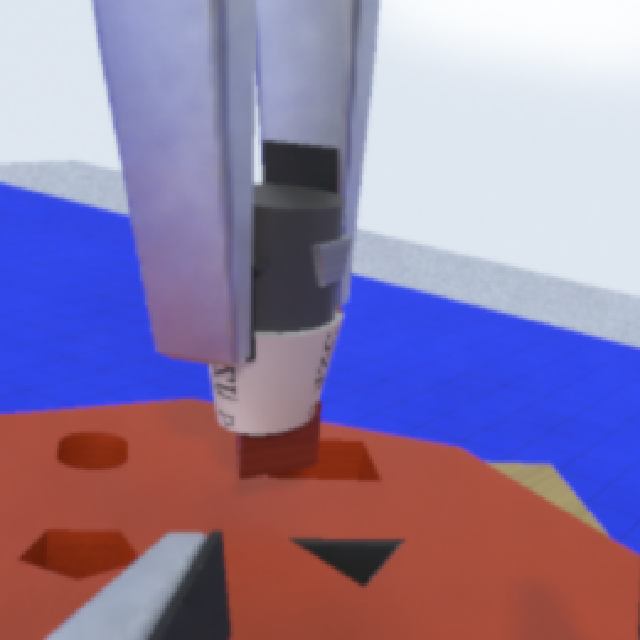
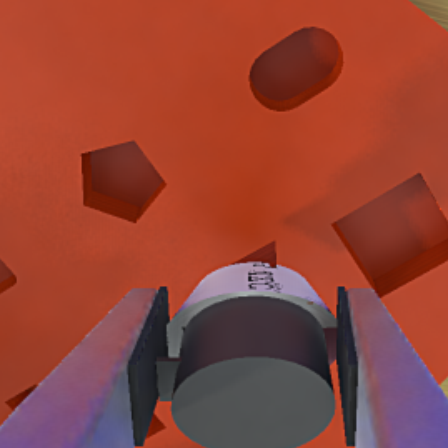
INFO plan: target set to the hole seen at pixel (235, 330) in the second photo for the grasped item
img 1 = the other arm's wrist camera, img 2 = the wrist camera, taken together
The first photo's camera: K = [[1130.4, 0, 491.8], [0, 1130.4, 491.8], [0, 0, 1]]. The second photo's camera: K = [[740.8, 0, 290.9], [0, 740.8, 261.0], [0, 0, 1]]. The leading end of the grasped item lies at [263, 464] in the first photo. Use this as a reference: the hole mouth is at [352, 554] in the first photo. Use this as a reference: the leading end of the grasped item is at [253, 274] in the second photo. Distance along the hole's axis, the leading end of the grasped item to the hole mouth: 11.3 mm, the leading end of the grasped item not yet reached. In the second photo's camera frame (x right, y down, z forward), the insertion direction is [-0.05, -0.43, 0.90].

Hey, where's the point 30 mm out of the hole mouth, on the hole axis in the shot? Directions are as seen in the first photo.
[369, 404]
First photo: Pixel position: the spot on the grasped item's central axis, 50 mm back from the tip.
[283, 201]
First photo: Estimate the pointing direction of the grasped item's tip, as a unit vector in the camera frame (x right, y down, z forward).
[-0.15, 0.91, 0.38]
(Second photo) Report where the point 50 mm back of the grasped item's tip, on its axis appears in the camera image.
[253, 404]
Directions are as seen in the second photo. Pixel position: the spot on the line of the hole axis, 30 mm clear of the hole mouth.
[232, 400]
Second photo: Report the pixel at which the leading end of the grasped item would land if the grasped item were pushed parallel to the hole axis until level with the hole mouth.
[253, 253]
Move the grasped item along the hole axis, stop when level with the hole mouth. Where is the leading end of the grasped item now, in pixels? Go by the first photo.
[259, 516]
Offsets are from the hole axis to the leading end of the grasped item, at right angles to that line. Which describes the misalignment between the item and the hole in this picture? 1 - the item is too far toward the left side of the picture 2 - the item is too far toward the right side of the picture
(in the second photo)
2
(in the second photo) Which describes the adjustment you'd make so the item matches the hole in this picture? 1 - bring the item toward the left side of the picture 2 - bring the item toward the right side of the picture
1
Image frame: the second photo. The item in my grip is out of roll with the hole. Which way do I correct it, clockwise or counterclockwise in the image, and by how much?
Counterclockwise, by 32°.
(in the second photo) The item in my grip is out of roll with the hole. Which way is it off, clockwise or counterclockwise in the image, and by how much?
Clockwise, by 32°.
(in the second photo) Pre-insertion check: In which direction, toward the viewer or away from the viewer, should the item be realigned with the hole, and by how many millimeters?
Away from the viewer, 22.1 mm
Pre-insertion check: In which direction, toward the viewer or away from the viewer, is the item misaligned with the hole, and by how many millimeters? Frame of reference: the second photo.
Toward the viewer, 22.1 mm
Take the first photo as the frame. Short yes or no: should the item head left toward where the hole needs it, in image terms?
No
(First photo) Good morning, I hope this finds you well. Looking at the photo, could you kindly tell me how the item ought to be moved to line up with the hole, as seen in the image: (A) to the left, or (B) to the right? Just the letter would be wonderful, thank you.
B
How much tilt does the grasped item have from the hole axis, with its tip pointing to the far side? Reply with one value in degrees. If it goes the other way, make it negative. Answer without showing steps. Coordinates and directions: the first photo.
0
